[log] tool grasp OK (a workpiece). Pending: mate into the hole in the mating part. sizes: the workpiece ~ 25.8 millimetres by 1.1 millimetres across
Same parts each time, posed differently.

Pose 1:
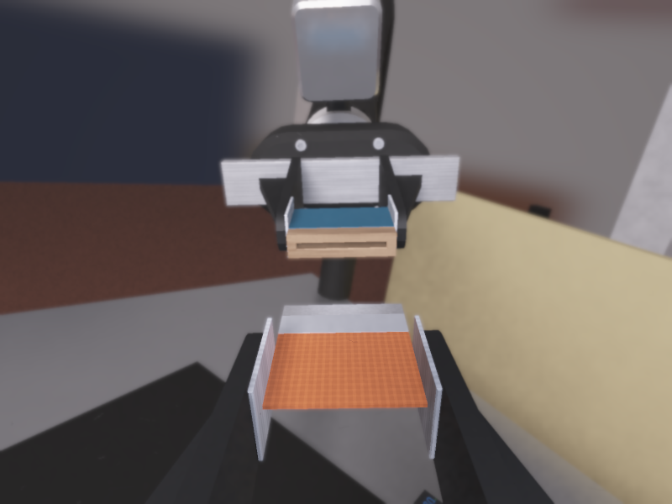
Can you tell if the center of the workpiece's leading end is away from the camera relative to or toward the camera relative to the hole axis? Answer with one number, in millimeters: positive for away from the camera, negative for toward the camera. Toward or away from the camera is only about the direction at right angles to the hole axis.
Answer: 0
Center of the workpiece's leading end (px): (342, 306)
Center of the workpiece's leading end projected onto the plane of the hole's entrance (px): (341, 245)
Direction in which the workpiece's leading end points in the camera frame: [0.00, -0.42, 0.91]

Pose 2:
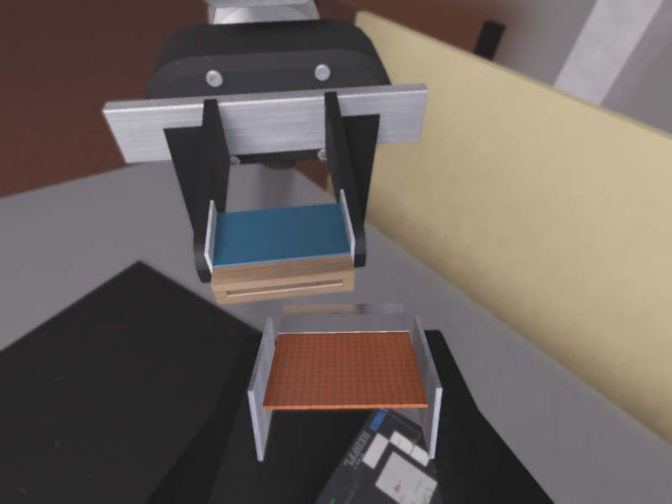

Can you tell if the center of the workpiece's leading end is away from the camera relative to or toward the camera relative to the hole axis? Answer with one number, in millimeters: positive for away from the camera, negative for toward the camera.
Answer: 0
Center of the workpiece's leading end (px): (342, 306)
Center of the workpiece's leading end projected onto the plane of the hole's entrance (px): (338, 280)
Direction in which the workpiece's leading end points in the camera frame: [0.00, -0.42, 0.91]

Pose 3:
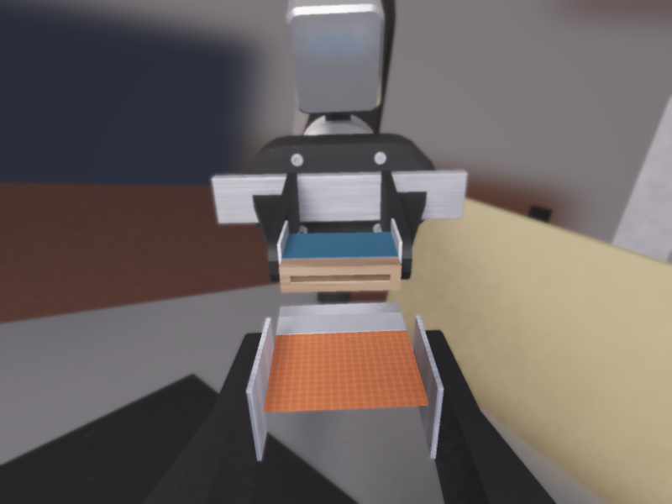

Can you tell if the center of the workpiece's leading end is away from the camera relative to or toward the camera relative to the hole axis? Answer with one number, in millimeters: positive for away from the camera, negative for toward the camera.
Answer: -3
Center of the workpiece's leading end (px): (339, 306)
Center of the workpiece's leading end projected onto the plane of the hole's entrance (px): (339, 267)
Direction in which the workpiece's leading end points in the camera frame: [-0.03, -0.43, 0.90]

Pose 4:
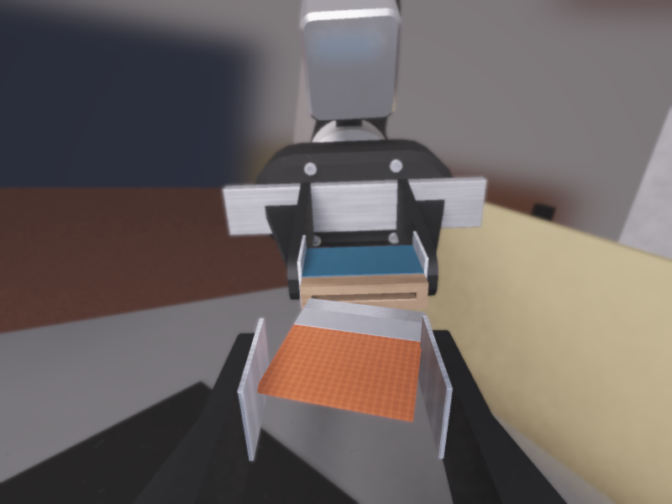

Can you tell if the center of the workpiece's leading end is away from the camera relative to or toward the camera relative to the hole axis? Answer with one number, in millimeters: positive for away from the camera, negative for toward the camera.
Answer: -6
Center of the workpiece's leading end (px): (365, 307)
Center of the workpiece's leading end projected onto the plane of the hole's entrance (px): (362, 278)
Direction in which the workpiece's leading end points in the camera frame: [0.26, -0.42, 0.87]

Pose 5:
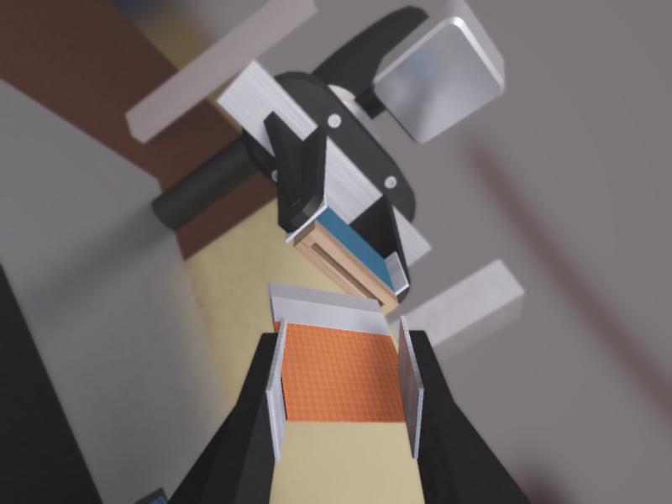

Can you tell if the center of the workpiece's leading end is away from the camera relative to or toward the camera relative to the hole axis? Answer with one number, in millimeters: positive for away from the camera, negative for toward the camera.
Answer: -7
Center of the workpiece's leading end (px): (325, 293)
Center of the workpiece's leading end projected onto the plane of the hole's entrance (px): (323, 257)
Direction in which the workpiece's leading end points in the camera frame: [-0.22, -0.65, 0.73]
